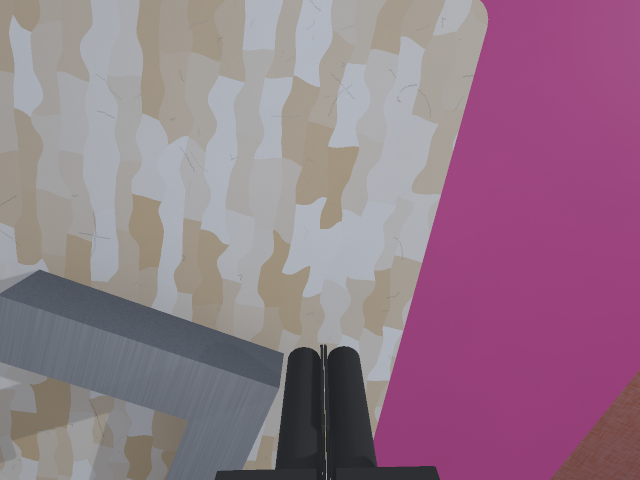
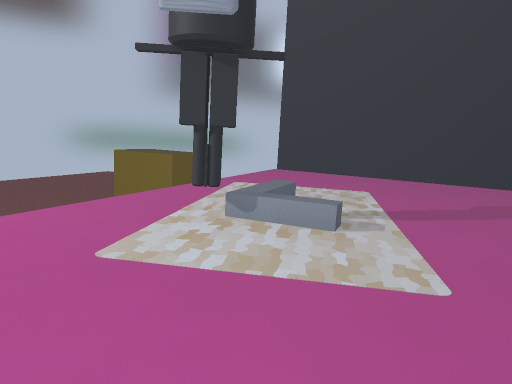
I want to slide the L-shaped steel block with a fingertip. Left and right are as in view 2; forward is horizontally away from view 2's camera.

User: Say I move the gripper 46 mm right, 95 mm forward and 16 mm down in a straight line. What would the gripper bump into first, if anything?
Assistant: The L-shaped steel block
